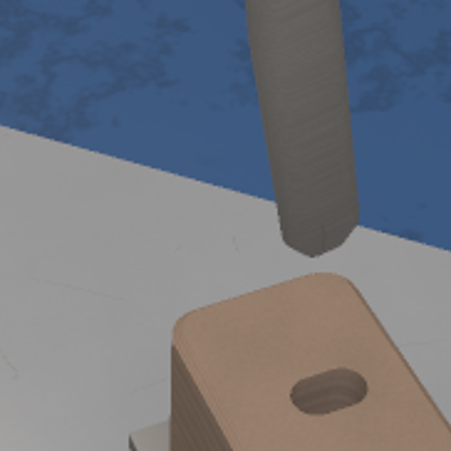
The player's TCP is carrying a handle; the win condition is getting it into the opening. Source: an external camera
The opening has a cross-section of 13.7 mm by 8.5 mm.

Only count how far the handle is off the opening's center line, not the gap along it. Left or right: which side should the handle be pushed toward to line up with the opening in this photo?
right
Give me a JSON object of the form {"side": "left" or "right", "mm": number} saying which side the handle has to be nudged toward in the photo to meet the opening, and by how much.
{"side": "right", "mm": 4.7}
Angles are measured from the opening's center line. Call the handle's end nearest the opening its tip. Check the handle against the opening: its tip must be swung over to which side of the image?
Left
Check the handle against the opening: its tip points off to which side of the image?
Right
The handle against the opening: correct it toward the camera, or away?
toward the camera
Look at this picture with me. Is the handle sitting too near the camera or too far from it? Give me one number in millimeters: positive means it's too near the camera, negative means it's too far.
-7.2 mm
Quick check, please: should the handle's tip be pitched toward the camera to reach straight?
Yes
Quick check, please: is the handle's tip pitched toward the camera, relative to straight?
No
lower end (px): (322,242)
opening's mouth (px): (329,391)
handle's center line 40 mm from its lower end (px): (296,42)
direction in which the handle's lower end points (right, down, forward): [0.22, 0.48, 0.85]
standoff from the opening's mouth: 27.1 mm
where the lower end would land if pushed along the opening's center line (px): (306,356)
